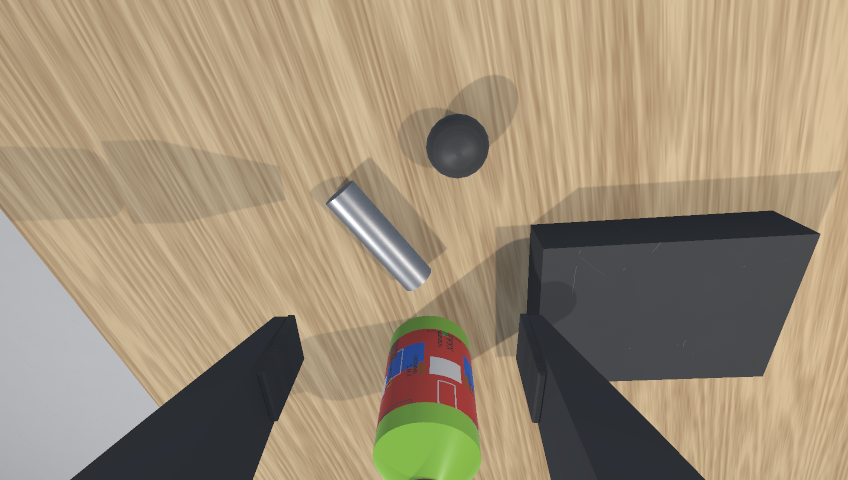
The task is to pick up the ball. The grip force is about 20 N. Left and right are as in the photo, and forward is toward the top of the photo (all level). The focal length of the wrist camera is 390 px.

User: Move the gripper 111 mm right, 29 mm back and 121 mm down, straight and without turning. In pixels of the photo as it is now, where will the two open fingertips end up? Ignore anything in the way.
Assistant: (554, 245) and (664, 243)

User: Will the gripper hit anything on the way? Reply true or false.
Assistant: true

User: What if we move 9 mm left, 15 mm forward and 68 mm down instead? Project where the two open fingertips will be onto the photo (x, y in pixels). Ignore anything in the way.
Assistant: (323, 206) and (470, 203)

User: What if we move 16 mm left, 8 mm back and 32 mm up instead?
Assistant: (191, 454) and (466, 456)

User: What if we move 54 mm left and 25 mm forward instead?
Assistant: (93, 262) and (324, 259)

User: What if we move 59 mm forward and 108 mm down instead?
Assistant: (354, 90) and (488, 86)

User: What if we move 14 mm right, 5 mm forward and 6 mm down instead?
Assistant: (351, 311) and (564, 310)

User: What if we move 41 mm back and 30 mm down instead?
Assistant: (337, 367) and (493, 367)

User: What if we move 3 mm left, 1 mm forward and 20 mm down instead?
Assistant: (309, 296) and (498, 295)
